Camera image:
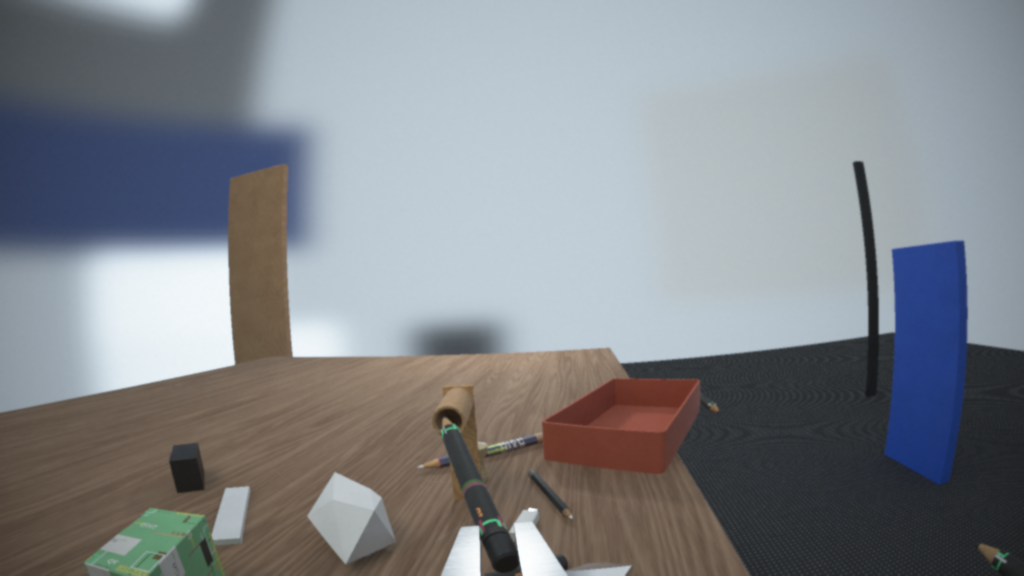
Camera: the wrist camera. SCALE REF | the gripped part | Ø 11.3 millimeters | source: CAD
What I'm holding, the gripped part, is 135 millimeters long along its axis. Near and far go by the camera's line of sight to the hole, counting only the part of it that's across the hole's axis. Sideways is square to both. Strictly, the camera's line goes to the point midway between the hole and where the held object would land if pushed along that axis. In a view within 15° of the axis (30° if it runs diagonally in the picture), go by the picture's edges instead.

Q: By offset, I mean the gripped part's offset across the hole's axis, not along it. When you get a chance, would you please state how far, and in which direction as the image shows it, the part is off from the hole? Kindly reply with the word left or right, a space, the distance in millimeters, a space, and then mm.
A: left 4.4 mm
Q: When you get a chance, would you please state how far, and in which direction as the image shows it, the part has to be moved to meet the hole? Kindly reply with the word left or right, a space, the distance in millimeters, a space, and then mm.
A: right 4.4 mm
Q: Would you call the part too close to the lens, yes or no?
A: Yes
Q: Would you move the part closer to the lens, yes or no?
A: No
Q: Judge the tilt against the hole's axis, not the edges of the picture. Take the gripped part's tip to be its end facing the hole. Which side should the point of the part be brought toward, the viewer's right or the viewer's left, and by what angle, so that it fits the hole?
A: The viewer's right, 20°
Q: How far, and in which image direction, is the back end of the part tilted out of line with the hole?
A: 20° to the right
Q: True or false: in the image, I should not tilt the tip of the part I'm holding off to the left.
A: True
